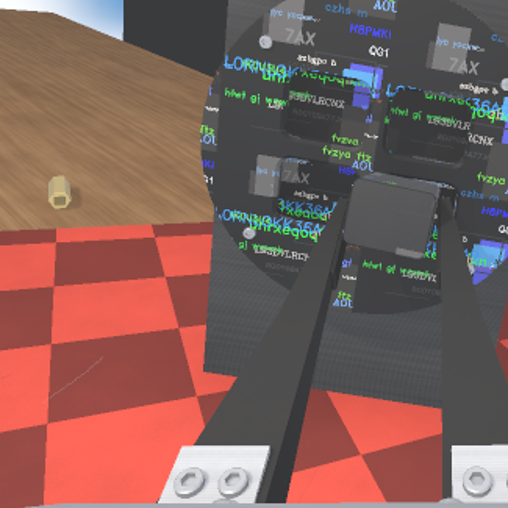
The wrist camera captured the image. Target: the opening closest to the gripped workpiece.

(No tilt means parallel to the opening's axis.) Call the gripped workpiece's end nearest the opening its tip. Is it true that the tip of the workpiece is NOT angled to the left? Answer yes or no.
yes
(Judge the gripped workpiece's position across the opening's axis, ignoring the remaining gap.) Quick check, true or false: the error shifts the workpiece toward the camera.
True
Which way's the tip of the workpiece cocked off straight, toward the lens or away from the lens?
Away
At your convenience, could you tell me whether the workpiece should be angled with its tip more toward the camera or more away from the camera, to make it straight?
Toward
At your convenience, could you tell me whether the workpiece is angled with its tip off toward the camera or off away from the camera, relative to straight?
Away
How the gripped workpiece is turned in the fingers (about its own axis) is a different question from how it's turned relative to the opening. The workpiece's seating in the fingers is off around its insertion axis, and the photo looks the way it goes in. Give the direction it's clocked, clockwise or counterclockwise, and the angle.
clockwise, 12°
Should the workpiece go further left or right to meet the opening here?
right
